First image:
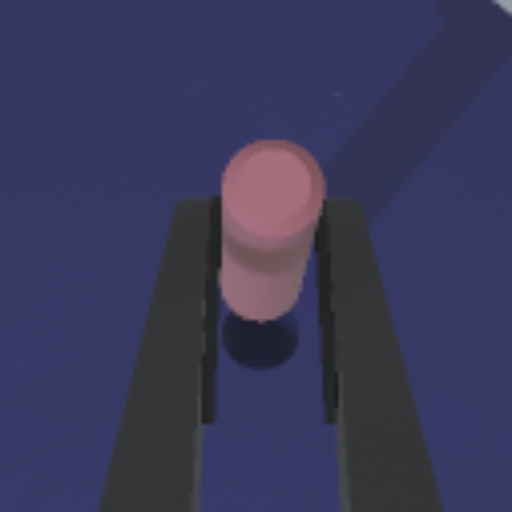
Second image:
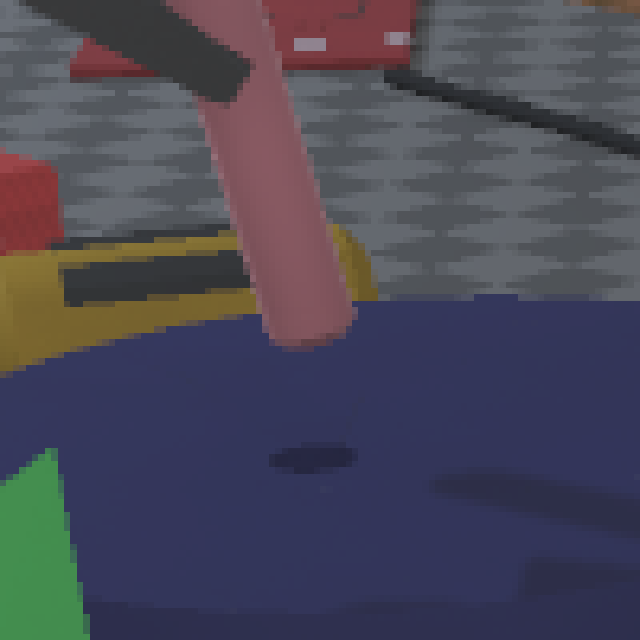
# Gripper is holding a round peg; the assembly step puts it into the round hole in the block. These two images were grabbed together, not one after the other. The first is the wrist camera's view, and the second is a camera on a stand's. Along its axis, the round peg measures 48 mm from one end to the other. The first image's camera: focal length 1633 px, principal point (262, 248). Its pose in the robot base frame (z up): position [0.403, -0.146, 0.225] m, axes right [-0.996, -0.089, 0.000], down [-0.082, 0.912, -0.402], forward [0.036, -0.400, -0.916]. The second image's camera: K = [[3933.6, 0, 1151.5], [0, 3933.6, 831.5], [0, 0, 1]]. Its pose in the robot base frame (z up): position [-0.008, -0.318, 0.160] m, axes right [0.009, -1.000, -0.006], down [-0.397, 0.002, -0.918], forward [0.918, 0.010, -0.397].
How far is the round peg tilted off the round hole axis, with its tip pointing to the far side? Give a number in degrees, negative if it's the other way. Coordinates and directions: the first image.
11
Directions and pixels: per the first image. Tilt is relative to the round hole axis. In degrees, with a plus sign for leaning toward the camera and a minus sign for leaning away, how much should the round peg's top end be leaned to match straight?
-11°
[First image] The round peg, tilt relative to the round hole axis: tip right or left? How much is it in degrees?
2° left
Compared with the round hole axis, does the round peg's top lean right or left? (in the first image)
right
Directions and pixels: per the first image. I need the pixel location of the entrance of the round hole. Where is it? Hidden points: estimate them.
(260, 333)
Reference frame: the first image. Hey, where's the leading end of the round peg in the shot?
(260, 284)
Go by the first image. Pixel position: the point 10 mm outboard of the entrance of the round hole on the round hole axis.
(260, 305)
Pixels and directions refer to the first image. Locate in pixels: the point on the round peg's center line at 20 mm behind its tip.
(265, 248)
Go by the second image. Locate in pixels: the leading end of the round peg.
(315, 338)
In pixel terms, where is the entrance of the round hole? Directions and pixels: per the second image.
(314, 458)
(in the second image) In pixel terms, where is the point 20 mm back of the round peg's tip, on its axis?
(262, 164)
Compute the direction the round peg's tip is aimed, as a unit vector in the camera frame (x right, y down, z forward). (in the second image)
[0.19, 0.88, 0.43]
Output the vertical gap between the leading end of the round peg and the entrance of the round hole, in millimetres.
14
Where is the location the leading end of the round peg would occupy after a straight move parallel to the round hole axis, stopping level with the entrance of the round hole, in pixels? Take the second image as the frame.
(326, 457)
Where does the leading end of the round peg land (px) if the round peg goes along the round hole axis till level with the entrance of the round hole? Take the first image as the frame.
(260, 324)
